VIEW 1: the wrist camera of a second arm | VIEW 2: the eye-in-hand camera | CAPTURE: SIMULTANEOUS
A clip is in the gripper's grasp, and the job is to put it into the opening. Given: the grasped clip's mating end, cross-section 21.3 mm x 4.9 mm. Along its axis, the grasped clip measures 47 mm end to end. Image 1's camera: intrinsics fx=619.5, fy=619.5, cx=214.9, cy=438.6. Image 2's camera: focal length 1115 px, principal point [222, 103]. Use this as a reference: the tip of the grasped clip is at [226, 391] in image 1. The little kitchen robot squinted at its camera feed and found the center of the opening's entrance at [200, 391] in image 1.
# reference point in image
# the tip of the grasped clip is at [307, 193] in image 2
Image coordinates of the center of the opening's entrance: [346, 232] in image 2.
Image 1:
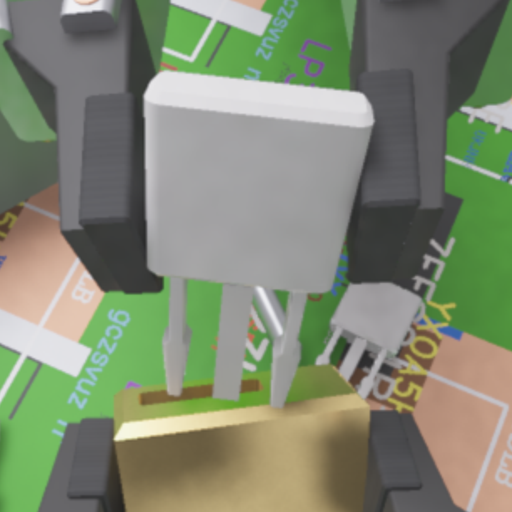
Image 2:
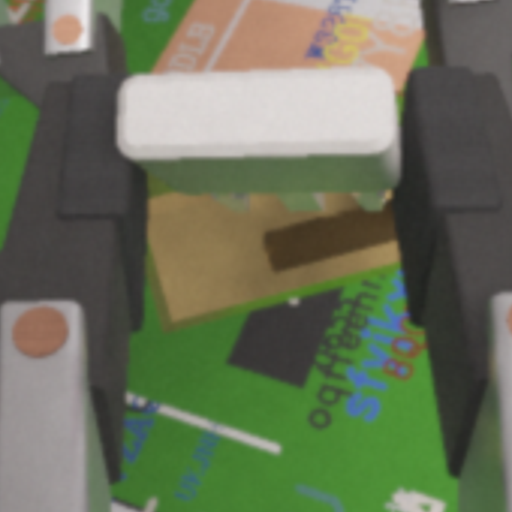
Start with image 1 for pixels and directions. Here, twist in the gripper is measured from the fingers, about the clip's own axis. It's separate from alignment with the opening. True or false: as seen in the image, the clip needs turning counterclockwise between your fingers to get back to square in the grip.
True
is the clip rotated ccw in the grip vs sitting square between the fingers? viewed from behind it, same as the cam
no
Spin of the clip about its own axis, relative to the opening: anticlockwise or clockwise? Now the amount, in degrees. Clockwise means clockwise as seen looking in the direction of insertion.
14.2 deg clockwise
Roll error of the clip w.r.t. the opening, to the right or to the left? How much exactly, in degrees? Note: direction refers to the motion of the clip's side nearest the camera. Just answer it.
14.2 deg left
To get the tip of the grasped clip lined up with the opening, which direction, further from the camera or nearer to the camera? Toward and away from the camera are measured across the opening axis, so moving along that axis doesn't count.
Further
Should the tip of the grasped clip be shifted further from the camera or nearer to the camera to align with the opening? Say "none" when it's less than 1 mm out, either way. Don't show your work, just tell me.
Further
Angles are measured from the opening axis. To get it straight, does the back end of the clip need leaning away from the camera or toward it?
Away from the camera
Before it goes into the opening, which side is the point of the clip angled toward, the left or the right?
It's angled toward the left.
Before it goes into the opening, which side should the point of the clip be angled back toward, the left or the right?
It should be angled back toward the right.
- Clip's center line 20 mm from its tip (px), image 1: [237, 291]
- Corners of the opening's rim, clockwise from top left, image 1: [137, 393], [258, 378], [265, 390], [138, 406]
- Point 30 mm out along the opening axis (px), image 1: [184, 215]
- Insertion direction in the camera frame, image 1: [0.07, 0.88, 0.47]
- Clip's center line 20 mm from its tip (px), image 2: [287, 165]
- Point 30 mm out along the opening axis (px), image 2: [376, 295]
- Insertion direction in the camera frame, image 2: [0.00, -0.11, 0.99]
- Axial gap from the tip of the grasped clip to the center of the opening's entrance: 2.6 mm
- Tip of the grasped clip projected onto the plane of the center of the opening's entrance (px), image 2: [305, 189]
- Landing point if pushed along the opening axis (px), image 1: [227, 404]
